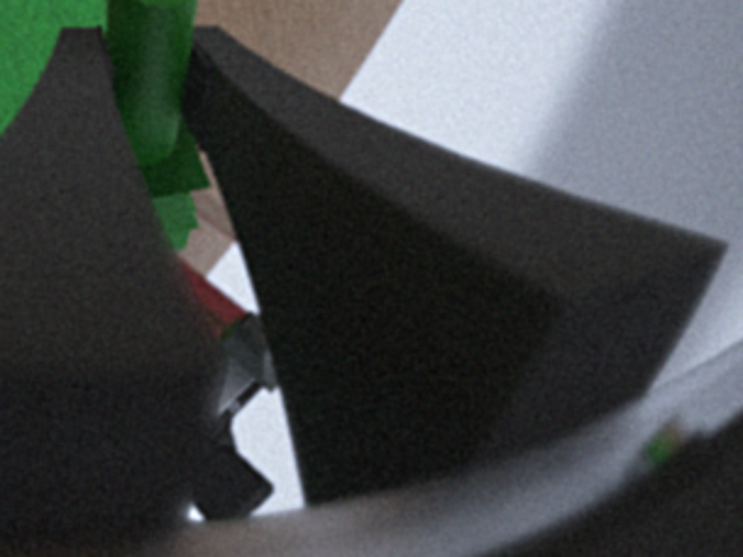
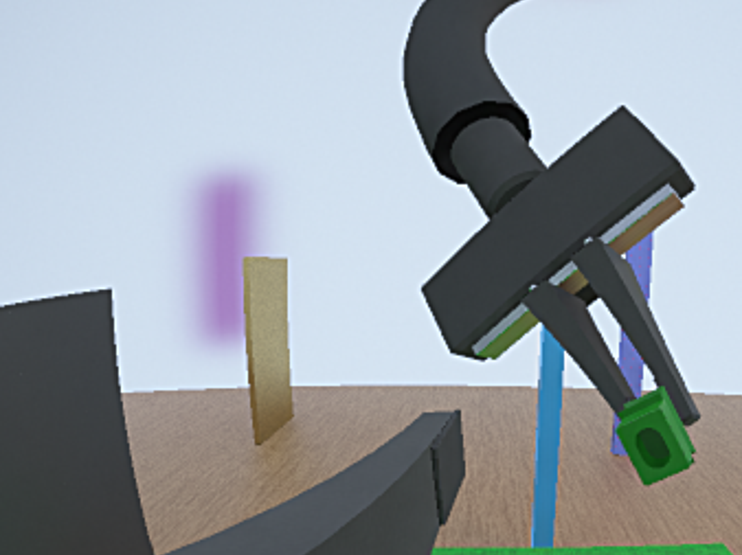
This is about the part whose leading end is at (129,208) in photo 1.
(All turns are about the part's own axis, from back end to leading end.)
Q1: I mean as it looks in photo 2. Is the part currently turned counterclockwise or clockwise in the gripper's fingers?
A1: Clockwise
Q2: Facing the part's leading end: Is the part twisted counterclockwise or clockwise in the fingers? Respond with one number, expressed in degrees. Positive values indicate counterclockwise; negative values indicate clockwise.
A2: -9
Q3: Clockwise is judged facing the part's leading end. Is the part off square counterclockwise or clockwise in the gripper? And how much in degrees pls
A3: Clockwise, 9 deg
